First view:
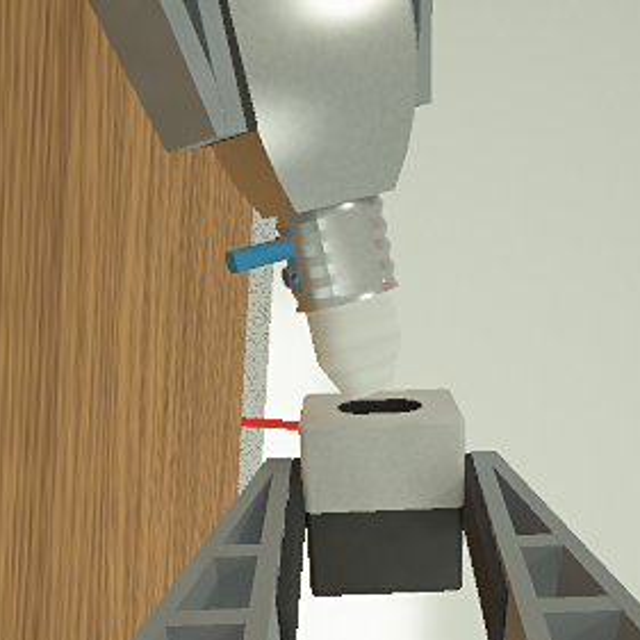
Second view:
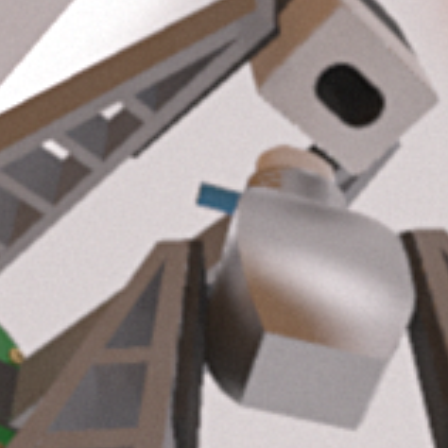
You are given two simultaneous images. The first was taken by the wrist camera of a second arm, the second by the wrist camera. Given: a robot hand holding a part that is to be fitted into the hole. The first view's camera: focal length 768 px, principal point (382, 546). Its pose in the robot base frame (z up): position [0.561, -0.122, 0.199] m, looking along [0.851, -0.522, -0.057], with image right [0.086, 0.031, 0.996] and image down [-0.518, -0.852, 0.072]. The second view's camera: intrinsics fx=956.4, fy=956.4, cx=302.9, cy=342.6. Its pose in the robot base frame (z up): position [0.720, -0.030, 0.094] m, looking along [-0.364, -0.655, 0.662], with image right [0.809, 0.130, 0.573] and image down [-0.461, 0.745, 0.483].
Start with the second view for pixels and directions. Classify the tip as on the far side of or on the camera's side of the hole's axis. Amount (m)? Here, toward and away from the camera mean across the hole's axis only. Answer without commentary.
far side, 0.0038 m

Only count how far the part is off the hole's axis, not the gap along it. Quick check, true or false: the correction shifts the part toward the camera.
True

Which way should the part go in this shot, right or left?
It should go right.

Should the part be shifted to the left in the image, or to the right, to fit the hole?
It should be shifted to the right.

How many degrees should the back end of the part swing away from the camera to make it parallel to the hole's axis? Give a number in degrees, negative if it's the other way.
+9

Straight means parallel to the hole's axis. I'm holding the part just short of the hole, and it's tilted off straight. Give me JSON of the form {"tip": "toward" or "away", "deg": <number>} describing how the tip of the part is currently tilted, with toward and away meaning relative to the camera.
{"tip": "away", "deg": 9}

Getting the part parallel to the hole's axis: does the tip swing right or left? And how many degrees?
left, 4 deg

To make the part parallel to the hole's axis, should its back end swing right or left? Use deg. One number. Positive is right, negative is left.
+4

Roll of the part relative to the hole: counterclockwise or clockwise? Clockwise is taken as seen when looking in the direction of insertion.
counterclockwise

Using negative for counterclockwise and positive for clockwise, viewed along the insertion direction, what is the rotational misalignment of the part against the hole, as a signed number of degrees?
-28°

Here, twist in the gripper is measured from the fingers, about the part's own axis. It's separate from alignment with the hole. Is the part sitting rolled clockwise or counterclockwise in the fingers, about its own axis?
clockwise

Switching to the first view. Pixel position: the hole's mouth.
(379, 406)

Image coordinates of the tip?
(368, 390)

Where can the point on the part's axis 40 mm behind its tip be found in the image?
(304, 93)

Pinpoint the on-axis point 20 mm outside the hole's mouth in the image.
(376, 284)

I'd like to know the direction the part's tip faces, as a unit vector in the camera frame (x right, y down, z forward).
[0.20, 0.88, 0.43]

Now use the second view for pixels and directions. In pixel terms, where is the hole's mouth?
(350, 96)

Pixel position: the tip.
(293, 158)

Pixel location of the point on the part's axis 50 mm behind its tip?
(306, 318)

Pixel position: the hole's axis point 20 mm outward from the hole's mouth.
(375, 156)

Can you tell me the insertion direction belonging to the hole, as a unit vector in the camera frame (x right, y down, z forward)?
[-0.17, -0.67, 0.72]

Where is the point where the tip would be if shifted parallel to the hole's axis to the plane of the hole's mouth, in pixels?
(287, 140)

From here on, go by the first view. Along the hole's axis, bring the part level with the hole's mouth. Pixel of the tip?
(369, 430)
